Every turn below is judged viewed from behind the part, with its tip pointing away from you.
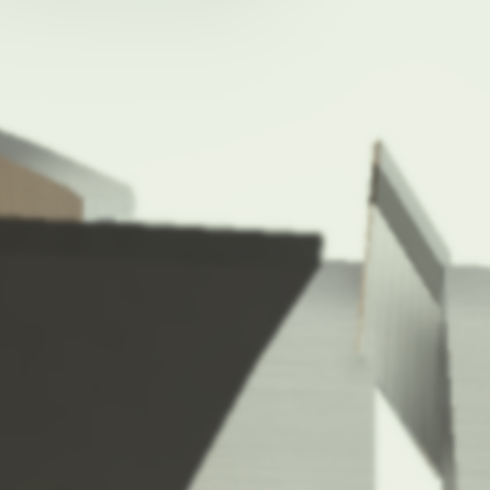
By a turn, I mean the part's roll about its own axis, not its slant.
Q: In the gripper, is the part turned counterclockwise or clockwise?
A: Counterclockwise
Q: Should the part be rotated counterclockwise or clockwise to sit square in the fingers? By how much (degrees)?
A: 32° clockwise
